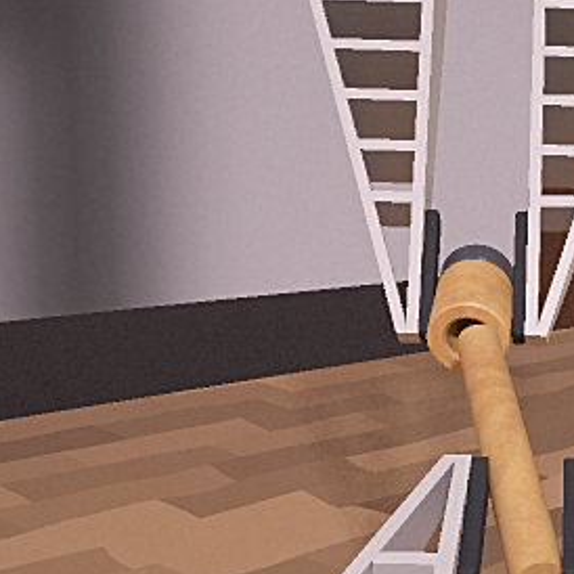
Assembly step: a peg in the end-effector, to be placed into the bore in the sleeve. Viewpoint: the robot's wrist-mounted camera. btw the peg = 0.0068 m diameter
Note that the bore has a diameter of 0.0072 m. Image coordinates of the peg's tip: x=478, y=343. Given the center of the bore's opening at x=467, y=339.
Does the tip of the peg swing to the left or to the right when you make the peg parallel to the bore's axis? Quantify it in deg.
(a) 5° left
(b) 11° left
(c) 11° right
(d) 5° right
c

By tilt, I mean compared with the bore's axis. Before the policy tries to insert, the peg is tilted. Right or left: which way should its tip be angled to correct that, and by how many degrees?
Right, 11 degrees

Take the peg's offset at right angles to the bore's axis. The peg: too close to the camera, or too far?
Too close

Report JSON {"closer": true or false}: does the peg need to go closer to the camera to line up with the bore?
{"closer": false}
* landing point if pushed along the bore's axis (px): x=481, y=323

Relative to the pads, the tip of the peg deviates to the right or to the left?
left
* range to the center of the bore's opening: 19.5 cm
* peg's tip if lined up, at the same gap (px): x=464, y=359

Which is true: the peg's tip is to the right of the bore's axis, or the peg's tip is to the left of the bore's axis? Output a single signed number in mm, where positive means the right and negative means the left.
1.7

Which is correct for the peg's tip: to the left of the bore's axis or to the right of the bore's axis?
right
